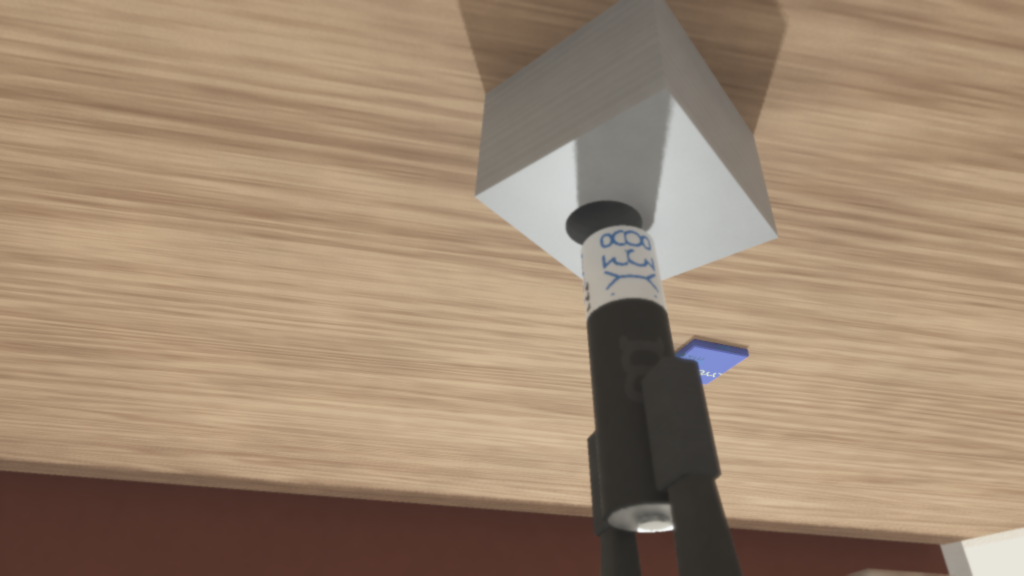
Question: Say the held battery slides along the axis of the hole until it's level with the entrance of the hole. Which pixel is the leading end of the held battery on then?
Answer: [616, 233]

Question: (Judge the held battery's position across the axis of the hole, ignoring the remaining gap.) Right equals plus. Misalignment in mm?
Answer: 3.1 mm

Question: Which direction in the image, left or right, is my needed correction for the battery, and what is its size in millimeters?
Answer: Left, 3.1 mm

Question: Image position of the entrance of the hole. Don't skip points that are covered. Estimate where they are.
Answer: [603, 225]

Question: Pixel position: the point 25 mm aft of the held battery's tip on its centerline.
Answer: [628, 334]

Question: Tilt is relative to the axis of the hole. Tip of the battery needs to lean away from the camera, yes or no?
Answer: No

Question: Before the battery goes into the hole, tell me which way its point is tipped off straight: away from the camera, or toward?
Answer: Away

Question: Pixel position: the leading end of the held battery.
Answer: [617, 249]

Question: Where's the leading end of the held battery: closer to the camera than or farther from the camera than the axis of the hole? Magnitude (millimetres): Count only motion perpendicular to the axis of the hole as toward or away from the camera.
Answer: 3.5 mm farther

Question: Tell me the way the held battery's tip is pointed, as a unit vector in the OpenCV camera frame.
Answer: [0.00, -0.80, 0.60]
